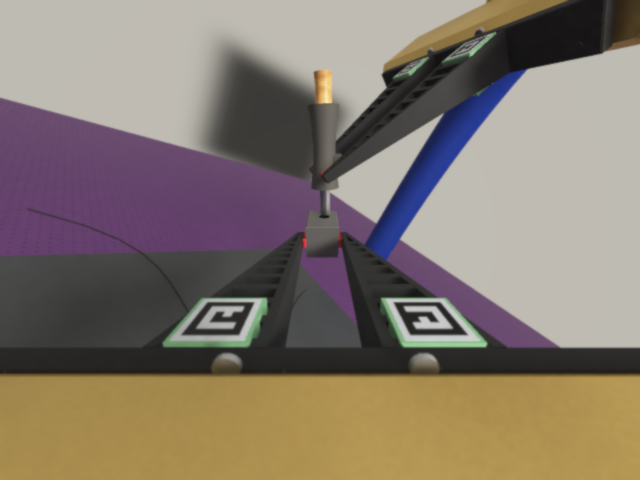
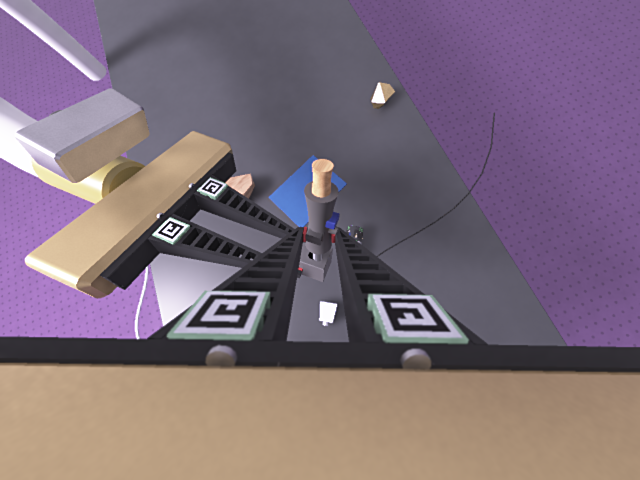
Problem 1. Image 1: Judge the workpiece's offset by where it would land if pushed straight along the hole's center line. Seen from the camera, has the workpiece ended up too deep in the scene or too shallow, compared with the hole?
Too deep

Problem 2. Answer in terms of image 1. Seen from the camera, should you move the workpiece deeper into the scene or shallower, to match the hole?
Shallower

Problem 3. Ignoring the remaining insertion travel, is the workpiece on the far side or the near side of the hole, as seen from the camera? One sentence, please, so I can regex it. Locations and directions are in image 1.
It is on the far side.
